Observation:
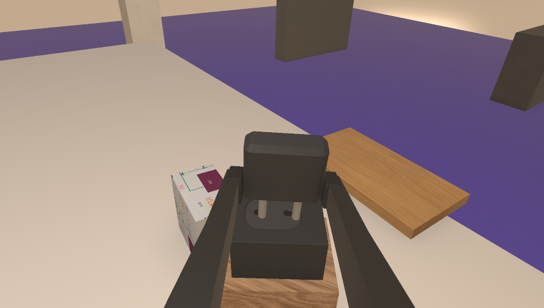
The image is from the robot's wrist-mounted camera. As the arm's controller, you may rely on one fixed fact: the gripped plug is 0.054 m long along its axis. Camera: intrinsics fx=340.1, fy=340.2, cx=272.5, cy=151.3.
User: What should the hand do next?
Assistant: Tilt the gripped plug's top 2° left and 6° farther from the camera, pivoting on its leading end. Shift the gripped plug 3 mm left and 22 mm farther from the camera. Then push it straight in.

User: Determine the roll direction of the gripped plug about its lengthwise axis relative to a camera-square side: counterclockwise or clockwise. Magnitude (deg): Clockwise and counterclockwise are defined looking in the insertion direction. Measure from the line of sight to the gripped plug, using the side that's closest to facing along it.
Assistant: Counterclockwise, 4°
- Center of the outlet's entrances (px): (273, 212)
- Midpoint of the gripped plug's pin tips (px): (278, 216)
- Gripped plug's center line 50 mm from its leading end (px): (286, 146)
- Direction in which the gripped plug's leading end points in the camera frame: [-0.06, 0.78, 0.62]
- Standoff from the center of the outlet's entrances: 16 mm
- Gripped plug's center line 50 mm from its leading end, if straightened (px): (282, 140)
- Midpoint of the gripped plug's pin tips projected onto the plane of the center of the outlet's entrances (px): (277, 237)
